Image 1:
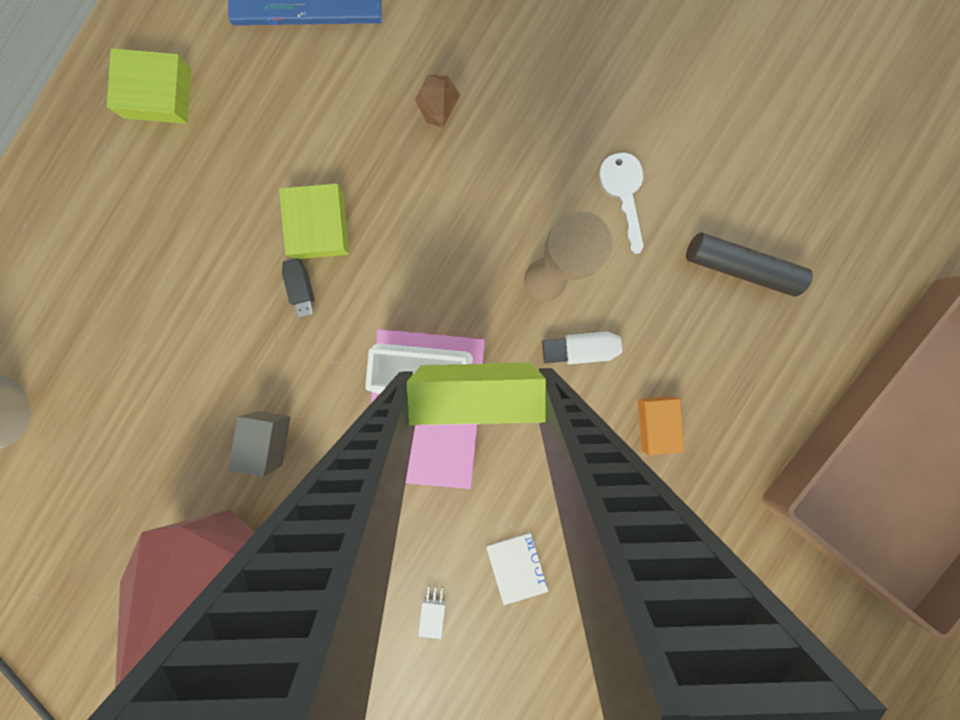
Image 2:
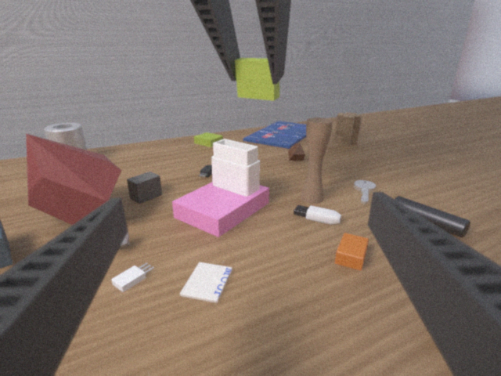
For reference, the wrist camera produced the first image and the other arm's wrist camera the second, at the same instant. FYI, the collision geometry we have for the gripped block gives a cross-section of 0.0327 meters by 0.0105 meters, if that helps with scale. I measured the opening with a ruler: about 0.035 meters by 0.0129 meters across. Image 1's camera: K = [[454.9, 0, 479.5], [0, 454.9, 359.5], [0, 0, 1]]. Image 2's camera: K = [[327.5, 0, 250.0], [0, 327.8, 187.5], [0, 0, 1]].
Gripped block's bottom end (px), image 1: [476, 380]
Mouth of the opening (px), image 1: [416, 373]
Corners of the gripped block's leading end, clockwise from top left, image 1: [420, 364], [530, 362], [530, 396], [422, 399]
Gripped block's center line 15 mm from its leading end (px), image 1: [476, 390]
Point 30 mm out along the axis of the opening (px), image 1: [405, 377]
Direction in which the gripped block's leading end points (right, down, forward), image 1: [-0.01, -0.13, 0.99]
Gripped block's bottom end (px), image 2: [258, 97]
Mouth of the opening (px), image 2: [235, 144]
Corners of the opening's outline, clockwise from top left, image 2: [215, 142], [224, 139], [255, 146], [246, 150]
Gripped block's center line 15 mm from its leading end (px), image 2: [257, 78]
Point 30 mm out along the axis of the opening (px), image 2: [234, 110]
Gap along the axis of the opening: 43 mm
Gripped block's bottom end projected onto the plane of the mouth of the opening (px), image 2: [257, 149]
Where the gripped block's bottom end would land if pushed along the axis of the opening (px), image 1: [475, 374]
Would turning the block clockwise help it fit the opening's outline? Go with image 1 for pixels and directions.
Yes.
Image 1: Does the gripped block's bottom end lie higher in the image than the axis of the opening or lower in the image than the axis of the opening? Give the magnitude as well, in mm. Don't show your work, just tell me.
0 mm
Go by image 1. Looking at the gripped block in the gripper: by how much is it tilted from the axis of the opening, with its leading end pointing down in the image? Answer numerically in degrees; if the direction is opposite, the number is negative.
-7
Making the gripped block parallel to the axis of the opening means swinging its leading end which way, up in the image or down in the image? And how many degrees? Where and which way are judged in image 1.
7° down
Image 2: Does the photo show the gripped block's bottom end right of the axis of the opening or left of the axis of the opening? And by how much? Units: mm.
20 mm right
